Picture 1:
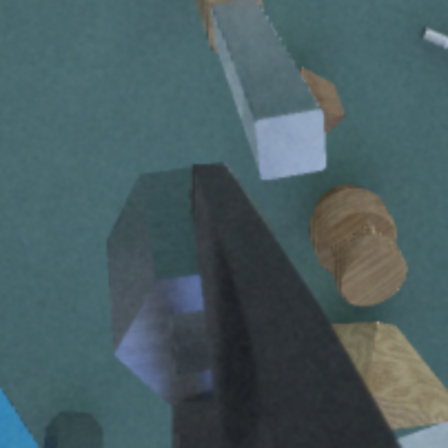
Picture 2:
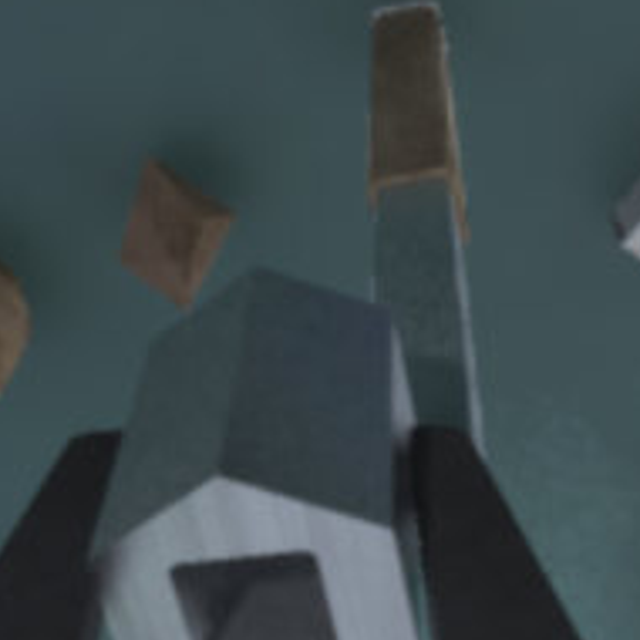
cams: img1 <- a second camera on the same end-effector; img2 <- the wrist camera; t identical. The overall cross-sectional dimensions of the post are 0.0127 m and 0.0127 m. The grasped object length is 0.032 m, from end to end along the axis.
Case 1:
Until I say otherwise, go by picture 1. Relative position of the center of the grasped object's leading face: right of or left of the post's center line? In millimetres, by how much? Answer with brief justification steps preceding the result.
Leading end at (187, 228), post at (291, 145)
Gap along the axis ≈ 2.9 mm
Pushed straight on, it lands at (186, 220)
Its miss has a component of 121.4 px left
Scale that way ≈ 5.35 px/mm
Offset = 121.4 / 5.35 = 22.7 mm
Answer: left, 22.7 mm
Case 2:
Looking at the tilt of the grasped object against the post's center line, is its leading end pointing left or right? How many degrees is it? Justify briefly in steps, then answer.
Leading end at (187, 228)
10 mm back along its center line: (195, 259)
If it were straight, that would be at (191, 259)
The difference has a component of 3.1 px right
At about 5.67 px/mm, that's 3.1 / 5.67 = 0.5 mm
Its tail end leans asin(0.5 / 10) = 3° that way, so its leading end points left
Answer: left, 3°
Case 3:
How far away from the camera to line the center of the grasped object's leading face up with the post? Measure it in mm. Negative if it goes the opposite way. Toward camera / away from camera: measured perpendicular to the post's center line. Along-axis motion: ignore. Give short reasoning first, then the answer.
Picture 1: leading end at (187, 228), post at (291, 145)
Picture 2: leading end at (284, 380), post at (431, 499)
Let g be the gap along the axis, d the offset away from picture 1's camera, and s the offset to the right in picture 1
s ≈ -22.7 mm
In picture 1 it looks 6.4 mm out along the axis: 0.5 g + 0.85 d + 0.14 s = 6.4
In picture 2 it looks -15.6 mm across the axis (right is positive): -0.96 d + 0.29 s = -15.6
Solving: g = 3.2 mm, d = 9.4 mm
Answer: -9.4
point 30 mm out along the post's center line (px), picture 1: (330, 236)
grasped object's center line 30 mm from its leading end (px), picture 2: (257, 597)
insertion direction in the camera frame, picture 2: [0.05, -0.35, 0.94]
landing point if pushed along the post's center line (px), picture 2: (286, 365)
